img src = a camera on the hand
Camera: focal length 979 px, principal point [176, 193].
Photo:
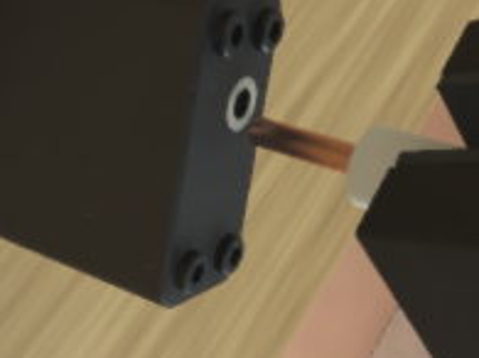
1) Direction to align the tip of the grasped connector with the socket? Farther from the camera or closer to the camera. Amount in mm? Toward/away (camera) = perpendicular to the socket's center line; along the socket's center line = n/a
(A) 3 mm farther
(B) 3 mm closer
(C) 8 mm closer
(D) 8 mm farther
B
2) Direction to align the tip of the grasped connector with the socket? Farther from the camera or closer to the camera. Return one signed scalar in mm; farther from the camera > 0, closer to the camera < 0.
-3
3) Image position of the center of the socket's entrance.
[241, 104]
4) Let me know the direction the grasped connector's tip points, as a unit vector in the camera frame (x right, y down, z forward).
[-0.72, -0.28, 0.63]
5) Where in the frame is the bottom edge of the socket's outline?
[237, 119]
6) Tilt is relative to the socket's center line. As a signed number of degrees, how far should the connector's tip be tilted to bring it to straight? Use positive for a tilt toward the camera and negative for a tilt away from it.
+10°
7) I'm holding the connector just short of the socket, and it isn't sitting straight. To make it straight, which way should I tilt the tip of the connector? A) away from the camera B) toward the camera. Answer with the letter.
B
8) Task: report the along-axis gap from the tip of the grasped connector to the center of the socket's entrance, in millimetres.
1 mm
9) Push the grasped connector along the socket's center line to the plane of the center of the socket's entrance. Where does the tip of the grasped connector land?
[246, 127]
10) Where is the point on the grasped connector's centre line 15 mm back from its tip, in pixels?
[350, 159]
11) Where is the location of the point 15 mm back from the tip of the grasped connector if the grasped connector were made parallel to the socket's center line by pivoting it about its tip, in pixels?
[358, 161]
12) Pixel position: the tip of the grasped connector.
[255, 130]
